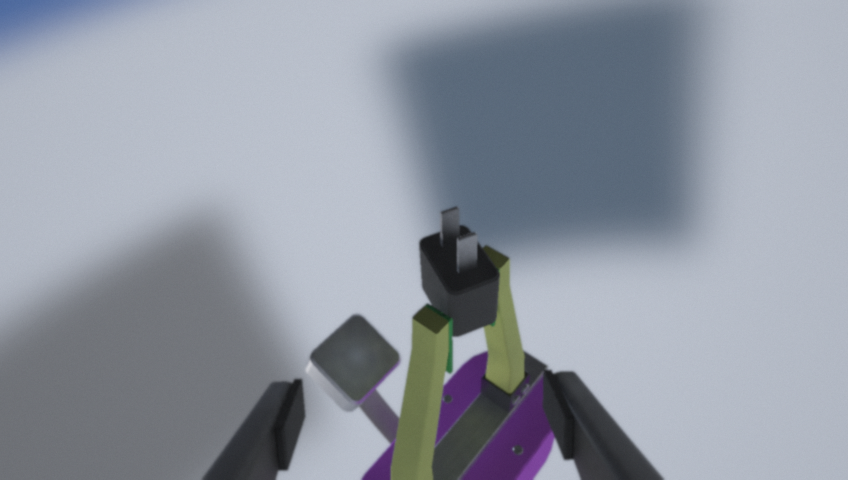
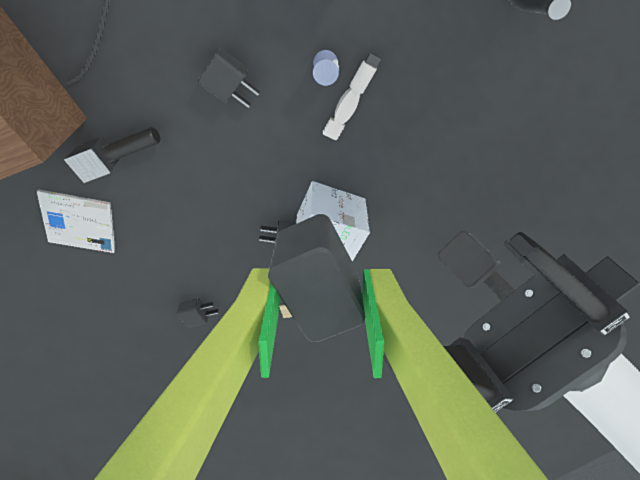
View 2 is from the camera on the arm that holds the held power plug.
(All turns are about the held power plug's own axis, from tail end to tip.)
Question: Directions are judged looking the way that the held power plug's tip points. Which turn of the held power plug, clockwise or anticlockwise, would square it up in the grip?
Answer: Clockwise
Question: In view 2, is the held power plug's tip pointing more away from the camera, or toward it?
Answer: Away
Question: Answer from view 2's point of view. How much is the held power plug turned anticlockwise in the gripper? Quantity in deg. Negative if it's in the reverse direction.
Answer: 26
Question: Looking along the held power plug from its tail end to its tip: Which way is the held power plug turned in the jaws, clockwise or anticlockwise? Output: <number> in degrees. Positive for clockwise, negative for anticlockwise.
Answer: -26
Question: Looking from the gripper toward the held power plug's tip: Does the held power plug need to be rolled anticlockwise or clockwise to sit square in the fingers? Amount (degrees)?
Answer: Clockwise, 26°
